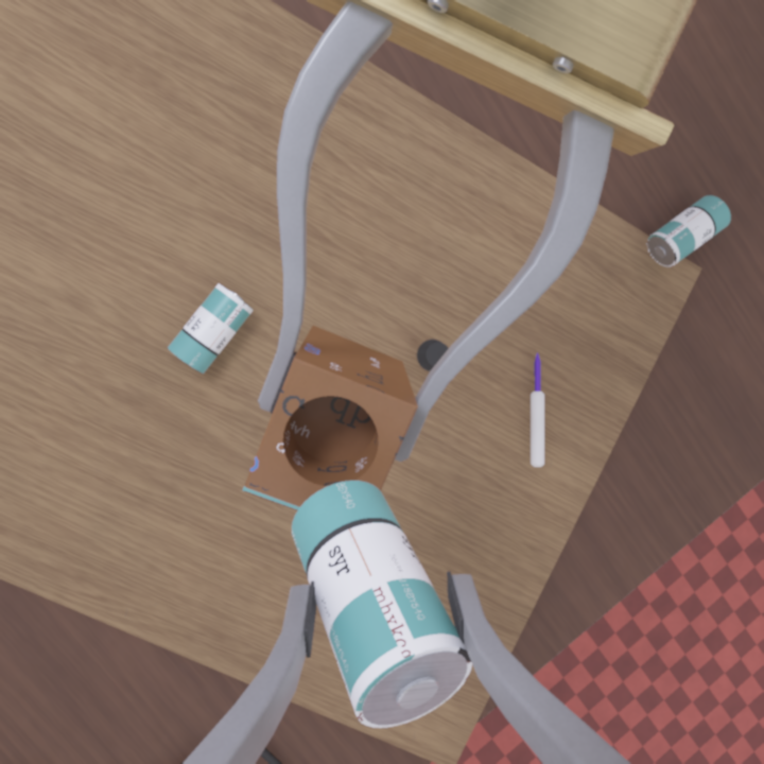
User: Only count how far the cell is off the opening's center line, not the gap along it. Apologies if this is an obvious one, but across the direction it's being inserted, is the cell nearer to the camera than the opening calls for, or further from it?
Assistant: further
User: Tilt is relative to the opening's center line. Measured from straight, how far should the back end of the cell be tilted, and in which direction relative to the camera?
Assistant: 19.3°, toward the camera
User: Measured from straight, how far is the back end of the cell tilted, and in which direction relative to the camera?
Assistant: 19.3°, away from the camera
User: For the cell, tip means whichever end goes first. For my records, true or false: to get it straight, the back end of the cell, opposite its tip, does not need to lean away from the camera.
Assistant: True
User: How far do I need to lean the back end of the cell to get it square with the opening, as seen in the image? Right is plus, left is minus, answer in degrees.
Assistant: -22.2°
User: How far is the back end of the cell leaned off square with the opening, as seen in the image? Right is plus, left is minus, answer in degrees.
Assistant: 22.2°
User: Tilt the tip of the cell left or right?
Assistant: Right
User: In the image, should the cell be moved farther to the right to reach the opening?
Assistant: No
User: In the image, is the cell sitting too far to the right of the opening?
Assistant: Yes
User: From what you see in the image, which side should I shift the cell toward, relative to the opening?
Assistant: The left
